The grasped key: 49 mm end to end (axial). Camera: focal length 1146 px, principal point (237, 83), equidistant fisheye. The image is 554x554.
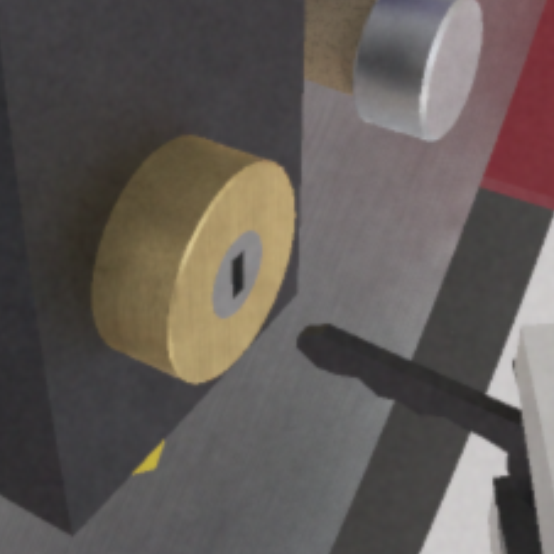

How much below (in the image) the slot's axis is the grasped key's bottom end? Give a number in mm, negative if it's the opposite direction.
4

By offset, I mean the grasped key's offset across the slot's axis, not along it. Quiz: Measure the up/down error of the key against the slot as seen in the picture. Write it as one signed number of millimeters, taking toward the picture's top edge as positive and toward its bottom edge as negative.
-4 mm

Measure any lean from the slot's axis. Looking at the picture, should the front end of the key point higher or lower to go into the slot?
lower

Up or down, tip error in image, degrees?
Up 4°

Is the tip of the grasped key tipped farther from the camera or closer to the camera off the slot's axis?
closer

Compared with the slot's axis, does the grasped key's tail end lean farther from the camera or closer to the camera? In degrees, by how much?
3° farther

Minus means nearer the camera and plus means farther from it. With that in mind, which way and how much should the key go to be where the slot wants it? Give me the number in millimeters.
+2 mm

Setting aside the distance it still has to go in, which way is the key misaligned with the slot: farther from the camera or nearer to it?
Nearer
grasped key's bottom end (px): (301, 336)
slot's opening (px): (237, 274)
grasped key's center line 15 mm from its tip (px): (409, 386)
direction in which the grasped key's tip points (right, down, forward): [-0.84, -0.33, 0.42]
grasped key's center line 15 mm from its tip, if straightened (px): (411, 378)
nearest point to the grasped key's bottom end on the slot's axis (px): (319, 306)
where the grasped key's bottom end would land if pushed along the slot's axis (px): (219, 303)
